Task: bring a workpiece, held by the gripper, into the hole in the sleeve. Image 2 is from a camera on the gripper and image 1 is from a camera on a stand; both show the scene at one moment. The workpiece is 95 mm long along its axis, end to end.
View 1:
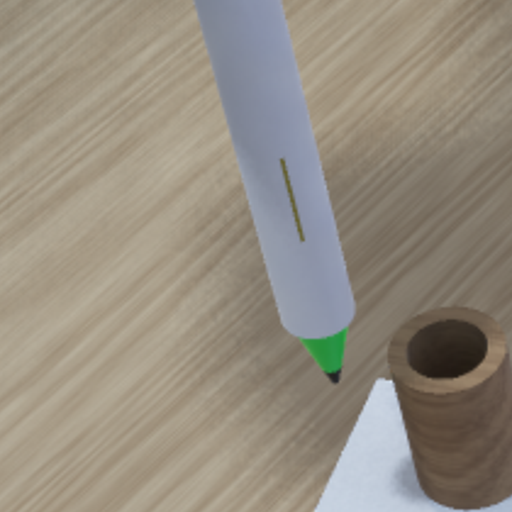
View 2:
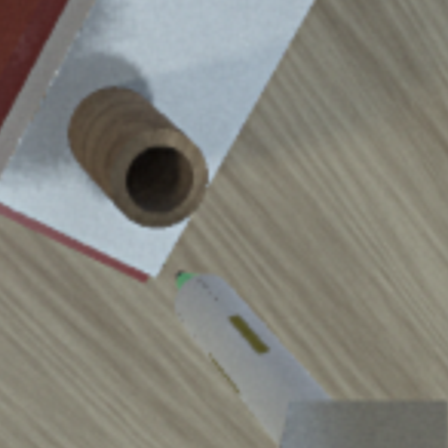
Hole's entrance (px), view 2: [159, 179]
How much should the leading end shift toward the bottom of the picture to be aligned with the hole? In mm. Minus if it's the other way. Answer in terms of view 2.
-15
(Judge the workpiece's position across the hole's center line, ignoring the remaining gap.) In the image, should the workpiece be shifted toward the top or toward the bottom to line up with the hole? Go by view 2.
Toward the top
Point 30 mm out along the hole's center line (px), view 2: [227, 247]
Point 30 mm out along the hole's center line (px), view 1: [409, 183]
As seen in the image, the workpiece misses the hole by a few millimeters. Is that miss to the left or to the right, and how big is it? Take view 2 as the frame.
To the right, 1 mm
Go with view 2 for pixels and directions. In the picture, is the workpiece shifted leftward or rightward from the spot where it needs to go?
It's shifted rightward.
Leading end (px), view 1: [335, 381]
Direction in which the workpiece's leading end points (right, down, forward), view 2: [-0.44, -0.49, 0.75]
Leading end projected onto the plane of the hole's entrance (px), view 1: [338, 390]
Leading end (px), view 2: [179, 273]
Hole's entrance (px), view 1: [447, 349]
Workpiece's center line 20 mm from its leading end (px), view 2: [219, 321]
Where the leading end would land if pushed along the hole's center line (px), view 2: [176, 270]
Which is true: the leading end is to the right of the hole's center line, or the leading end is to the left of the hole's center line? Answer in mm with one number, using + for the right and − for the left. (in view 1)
-15
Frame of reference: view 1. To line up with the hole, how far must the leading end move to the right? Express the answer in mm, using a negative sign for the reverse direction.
15
